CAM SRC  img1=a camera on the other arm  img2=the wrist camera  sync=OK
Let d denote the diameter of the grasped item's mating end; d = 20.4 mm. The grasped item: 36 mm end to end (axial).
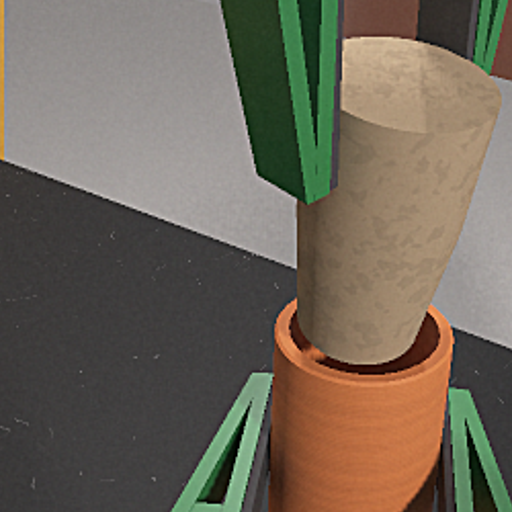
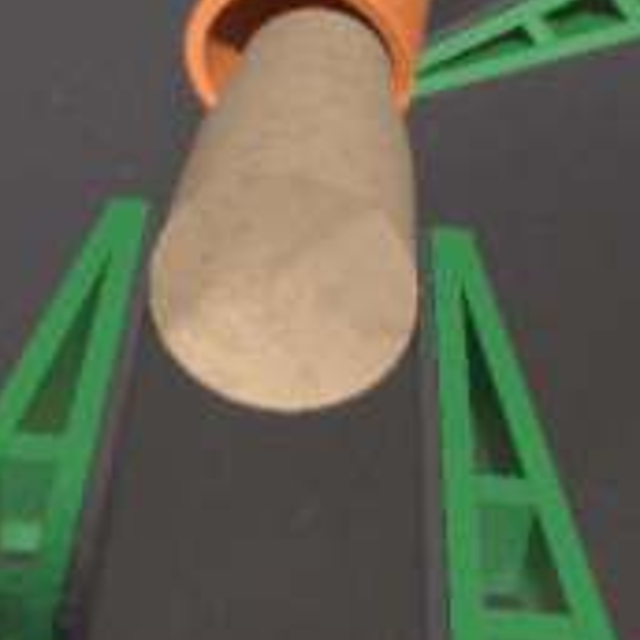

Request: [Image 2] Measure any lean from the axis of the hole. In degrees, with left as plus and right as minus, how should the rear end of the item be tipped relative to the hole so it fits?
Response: +3°
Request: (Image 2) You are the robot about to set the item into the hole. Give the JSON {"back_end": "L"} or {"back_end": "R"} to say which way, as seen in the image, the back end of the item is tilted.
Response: {"back_end": "R"}
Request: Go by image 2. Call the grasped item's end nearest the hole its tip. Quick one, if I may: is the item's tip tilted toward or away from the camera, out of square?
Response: Away
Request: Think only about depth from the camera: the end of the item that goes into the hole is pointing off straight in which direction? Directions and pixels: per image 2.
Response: Away from the camera
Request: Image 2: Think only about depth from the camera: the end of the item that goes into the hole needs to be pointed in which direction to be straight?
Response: Toward the camera
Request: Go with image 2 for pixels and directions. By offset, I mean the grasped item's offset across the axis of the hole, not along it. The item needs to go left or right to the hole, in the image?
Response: Left
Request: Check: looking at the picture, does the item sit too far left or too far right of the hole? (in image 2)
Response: Too far right
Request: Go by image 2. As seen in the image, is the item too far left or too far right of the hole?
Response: Too far right
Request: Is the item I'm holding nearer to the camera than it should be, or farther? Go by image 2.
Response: It's nearer than it should be.
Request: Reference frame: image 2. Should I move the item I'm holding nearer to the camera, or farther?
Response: I should move it farther.
